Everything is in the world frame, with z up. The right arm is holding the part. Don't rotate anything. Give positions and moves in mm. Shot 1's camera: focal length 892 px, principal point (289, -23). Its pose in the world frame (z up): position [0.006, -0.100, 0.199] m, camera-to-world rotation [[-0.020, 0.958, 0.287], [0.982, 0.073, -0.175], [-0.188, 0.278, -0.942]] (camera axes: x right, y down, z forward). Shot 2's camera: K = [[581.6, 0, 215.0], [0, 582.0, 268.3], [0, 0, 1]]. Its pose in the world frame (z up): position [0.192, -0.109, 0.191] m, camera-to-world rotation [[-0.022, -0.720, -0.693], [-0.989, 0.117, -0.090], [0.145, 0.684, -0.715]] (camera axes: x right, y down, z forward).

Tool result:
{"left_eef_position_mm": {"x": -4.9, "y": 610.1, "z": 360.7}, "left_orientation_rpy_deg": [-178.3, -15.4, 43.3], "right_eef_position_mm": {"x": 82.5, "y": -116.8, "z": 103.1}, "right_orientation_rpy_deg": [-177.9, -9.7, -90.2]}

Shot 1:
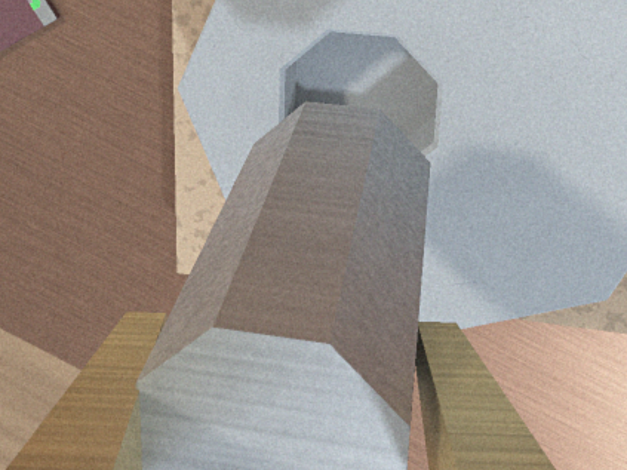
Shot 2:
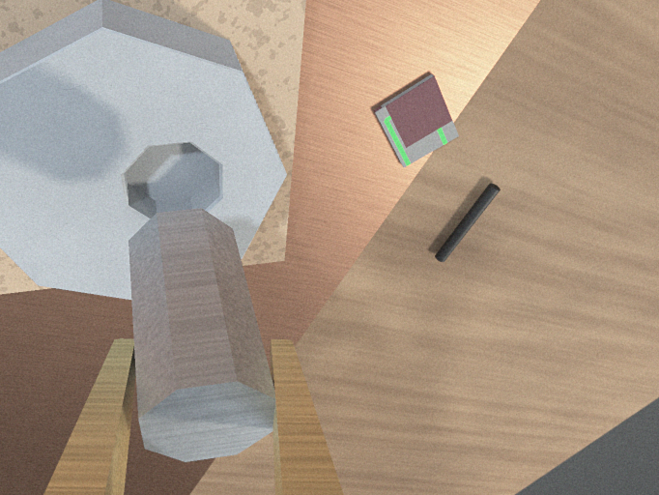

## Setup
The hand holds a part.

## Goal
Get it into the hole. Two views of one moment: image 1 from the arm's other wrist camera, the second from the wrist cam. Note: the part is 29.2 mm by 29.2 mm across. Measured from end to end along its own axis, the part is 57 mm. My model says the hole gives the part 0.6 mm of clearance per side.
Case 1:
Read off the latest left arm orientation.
[-178.3, -15.4, 43.3]
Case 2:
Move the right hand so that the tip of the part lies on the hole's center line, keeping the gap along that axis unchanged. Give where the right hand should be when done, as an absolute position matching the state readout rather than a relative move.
{"x": 82.5, "y": -117.2, "z": 103.1}
